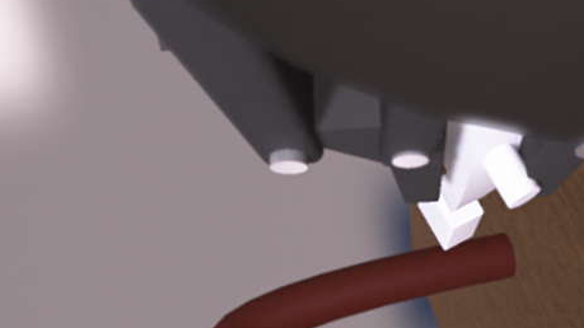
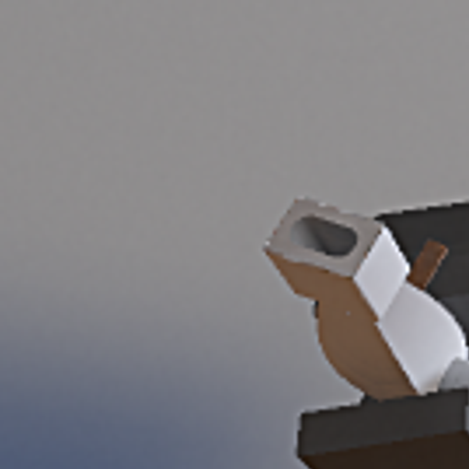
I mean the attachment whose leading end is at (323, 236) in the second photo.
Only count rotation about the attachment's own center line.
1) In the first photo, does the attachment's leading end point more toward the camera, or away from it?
away

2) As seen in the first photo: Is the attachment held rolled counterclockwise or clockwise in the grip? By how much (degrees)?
counterclockwise, 25.8°

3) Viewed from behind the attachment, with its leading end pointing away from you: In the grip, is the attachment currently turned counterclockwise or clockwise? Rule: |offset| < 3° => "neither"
counterclockwise

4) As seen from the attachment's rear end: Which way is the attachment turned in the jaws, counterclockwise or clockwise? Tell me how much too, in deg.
counterclockwise, 25.8°
